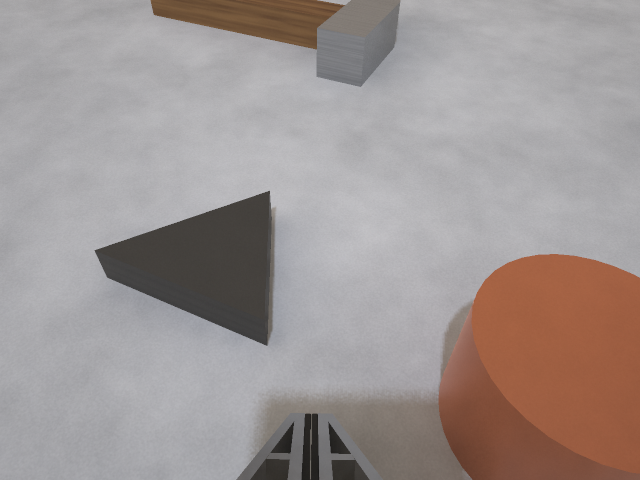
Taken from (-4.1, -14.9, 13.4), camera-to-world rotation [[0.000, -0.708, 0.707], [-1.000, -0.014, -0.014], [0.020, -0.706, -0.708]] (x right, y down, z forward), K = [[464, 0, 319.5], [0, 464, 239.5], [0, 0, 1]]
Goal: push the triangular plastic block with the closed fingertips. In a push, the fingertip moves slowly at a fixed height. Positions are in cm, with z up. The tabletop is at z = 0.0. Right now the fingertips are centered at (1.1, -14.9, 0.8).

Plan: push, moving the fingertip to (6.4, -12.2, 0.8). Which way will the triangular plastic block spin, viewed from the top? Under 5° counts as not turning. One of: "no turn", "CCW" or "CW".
CCW

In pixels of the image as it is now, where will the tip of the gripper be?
(237, 282)

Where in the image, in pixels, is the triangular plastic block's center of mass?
(213, 261)

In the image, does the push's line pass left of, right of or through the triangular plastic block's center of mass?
Right of it
